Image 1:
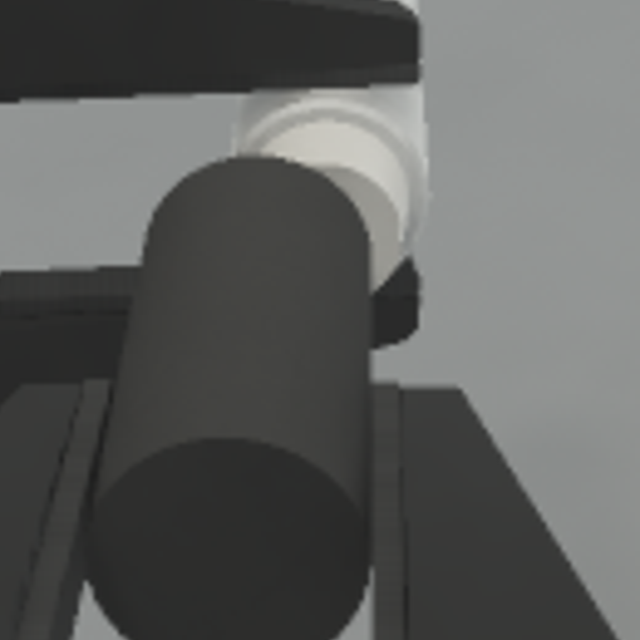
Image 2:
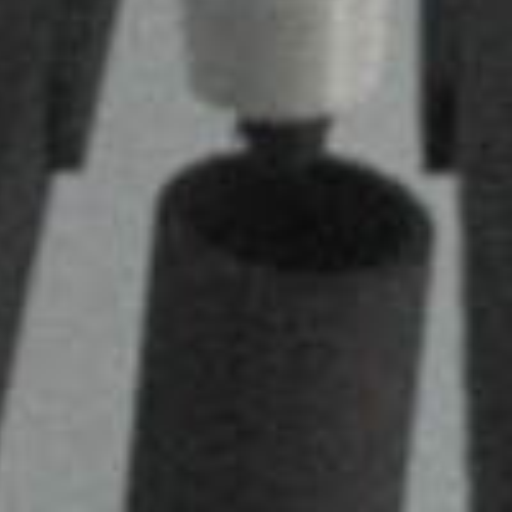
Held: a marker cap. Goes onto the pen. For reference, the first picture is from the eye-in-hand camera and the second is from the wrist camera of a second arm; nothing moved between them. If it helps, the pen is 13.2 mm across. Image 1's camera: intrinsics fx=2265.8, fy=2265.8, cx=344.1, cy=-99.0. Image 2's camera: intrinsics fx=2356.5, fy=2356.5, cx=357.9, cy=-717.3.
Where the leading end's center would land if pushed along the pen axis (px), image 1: (258, 250)
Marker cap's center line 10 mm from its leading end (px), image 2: (278, 370)
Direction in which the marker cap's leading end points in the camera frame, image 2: [0.11, -0.99, -0.11]
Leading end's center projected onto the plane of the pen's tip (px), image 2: (296, 196)
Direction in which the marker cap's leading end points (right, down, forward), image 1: [0.01, -0.34, 0.94]
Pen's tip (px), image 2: (281, 156)
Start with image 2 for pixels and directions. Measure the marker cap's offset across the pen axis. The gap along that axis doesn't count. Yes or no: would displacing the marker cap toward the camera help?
No
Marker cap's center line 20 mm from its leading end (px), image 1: (243, 404)
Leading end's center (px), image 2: (296, 213)
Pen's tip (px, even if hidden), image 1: (323, 264)
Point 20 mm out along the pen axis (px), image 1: (318, 383)
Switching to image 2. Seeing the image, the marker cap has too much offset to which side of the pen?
The right
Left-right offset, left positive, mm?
-0.9 mm
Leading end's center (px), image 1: (257, 255)
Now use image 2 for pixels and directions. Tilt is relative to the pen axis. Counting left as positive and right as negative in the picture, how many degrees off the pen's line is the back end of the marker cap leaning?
6°
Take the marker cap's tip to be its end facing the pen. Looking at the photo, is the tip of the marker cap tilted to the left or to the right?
To the right.
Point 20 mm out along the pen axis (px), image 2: (284, 460)
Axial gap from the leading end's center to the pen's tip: 1.1 mm
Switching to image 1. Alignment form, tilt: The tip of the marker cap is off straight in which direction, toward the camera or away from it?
The tip is off straight by 6° toward the camera.
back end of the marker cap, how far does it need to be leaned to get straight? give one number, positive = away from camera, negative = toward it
-6°
